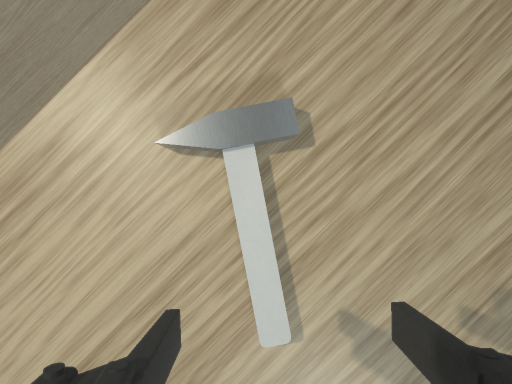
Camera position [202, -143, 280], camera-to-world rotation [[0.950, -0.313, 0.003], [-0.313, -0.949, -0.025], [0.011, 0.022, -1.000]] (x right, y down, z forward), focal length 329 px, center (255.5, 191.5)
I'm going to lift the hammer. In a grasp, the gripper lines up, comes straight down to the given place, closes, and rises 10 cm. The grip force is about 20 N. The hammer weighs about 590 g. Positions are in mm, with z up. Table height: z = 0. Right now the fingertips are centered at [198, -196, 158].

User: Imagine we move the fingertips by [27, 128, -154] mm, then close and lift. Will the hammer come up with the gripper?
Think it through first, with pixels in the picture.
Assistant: Open fingertips: [202, 92] and [297, 90]
Their height above the table: 5 mm
Way in: clear.
Between the pads: nothing. They close 4 mm to the side of it.
Answer: No
